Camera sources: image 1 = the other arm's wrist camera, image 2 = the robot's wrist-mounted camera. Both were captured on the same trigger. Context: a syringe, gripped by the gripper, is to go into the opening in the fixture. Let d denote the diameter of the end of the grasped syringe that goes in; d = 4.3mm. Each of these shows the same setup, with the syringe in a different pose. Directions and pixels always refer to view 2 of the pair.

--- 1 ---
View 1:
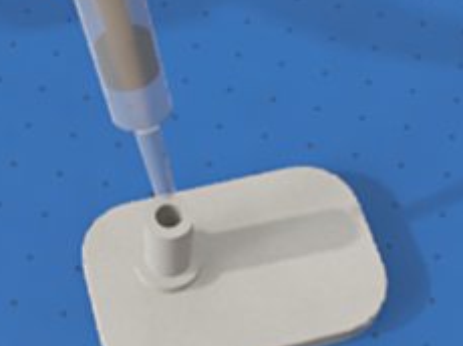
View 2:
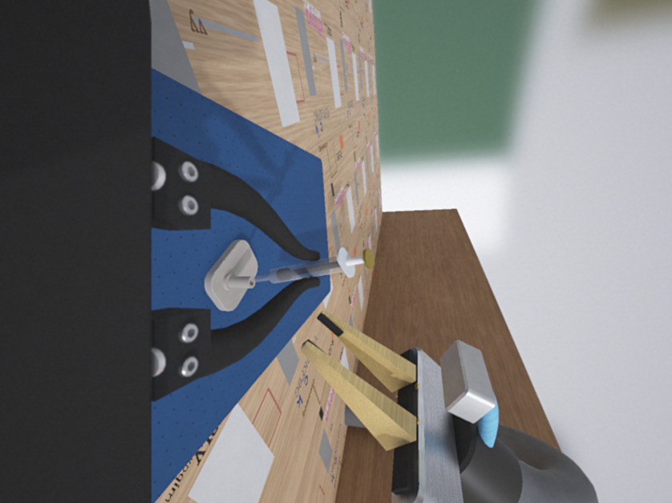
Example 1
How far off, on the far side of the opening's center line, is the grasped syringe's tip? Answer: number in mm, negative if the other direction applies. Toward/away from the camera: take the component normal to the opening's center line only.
-1.8
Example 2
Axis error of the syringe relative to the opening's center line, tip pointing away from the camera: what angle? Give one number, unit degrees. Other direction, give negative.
18.4
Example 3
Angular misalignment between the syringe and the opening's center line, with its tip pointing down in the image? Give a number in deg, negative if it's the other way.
7.6
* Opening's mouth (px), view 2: (251, 282)
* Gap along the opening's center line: 3.5 mm

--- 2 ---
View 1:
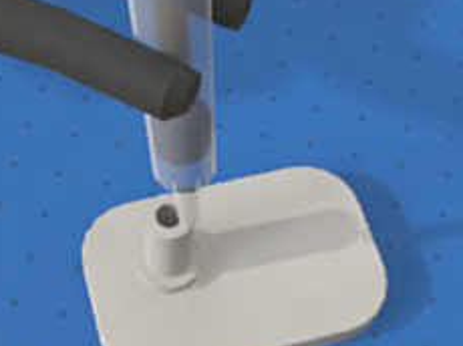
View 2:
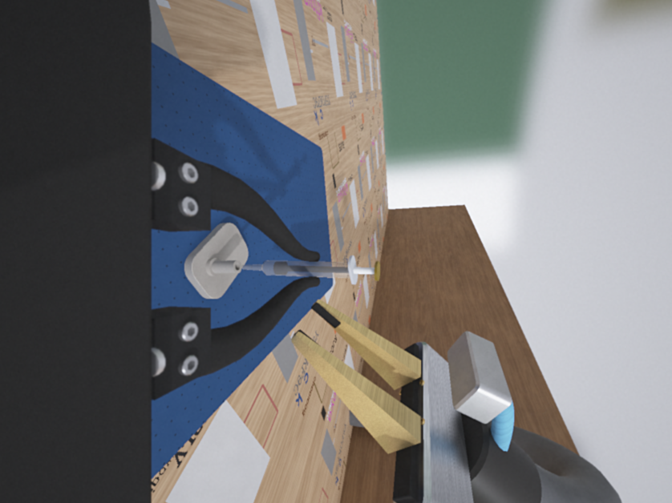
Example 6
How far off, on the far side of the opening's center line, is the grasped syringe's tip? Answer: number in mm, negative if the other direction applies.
4.1
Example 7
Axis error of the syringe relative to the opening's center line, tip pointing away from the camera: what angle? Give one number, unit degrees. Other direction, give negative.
3.0
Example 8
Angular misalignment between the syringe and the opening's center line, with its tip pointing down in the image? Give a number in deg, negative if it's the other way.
-2.0
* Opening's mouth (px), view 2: (237, 266)
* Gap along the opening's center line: 1.6 mm

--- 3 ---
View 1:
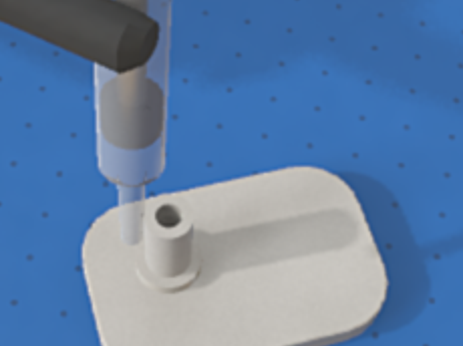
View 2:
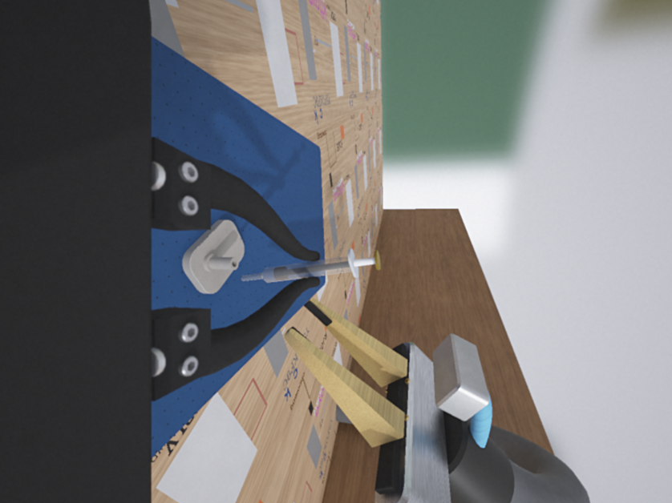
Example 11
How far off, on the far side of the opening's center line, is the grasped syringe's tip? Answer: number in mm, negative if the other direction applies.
-1.3
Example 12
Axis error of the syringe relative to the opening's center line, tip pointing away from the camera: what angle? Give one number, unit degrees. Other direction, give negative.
3.5
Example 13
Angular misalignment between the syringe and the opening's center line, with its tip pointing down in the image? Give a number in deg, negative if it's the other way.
9.2
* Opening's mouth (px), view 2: (234, 263)
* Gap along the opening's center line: 7.9 mm
